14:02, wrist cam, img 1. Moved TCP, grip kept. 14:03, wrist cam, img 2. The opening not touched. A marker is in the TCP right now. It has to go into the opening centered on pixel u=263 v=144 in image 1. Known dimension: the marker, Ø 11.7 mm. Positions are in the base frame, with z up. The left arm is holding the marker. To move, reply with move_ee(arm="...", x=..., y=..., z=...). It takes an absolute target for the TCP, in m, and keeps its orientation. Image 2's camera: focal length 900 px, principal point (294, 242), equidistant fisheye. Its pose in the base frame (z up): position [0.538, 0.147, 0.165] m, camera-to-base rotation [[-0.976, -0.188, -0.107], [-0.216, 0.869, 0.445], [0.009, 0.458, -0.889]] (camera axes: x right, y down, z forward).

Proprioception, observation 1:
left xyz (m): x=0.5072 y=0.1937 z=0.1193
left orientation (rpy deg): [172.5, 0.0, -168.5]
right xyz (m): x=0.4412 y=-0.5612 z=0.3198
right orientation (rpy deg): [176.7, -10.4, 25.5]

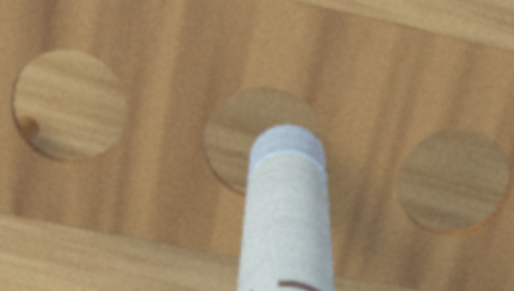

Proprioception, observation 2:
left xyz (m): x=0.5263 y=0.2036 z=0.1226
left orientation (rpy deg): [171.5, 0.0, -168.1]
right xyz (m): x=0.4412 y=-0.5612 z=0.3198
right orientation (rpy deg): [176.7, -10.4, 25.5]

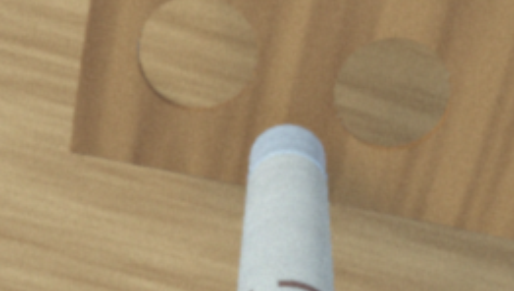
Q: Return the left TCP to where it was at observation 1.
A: move_ee(arm="left", x=0.5072, y=0.1937, z=0.1193)
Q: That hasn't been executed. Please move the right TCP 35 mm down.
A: move_ee(arm="right", x=0.4412, y=-0.5612, z=0.2848)
